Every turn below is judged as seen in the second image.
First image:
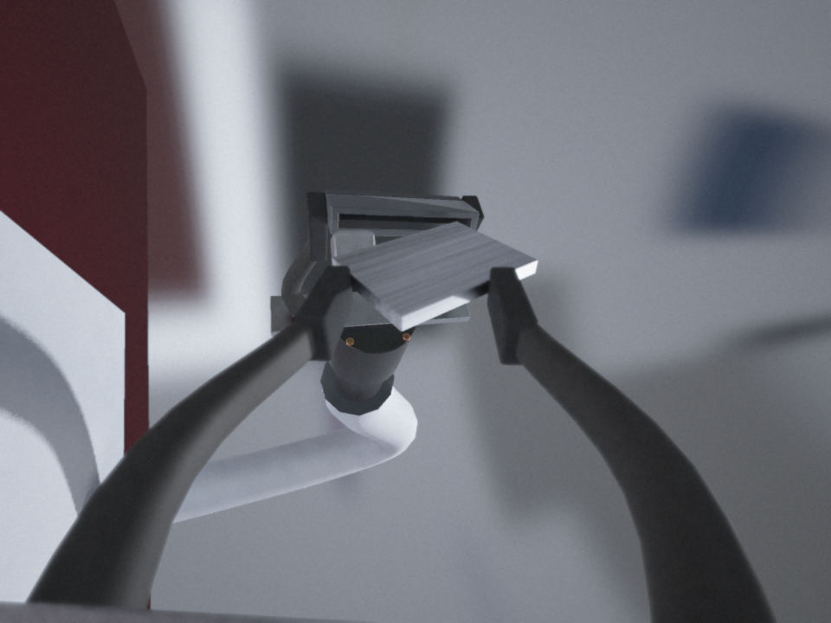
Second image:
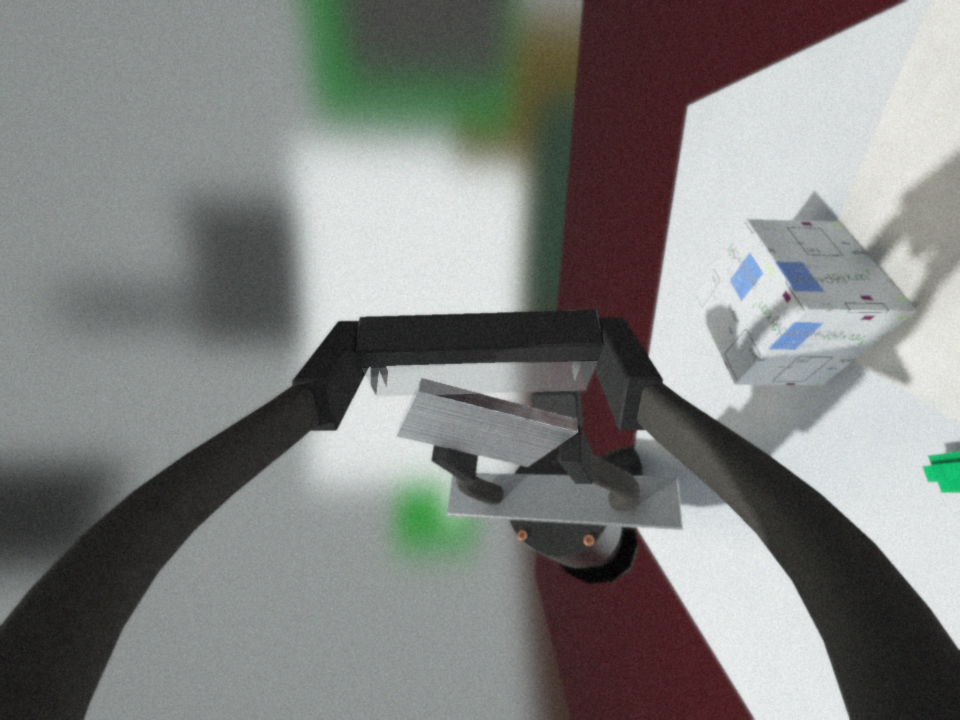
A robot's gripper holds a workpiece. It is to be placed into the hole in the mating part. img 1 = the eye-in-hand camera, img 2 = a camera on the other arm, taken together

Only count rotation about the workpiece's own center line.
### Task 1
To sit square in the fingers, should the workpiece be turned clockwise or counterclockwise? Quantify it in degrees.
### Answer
Clockwise, 2°

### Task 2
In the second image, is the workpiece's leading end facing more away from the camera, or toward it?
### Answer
Toward
